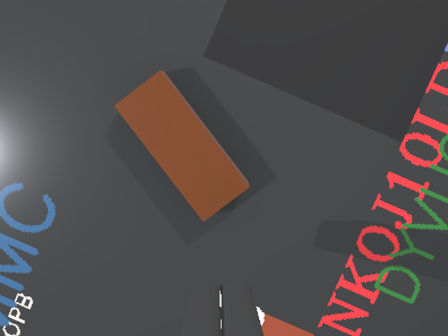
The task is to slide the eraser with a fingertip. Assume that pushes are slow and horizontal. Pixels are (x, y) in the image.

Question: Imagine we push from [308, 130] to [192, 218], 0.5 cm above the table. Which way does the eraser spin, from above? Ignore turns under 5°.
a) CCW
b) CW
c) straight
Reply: b
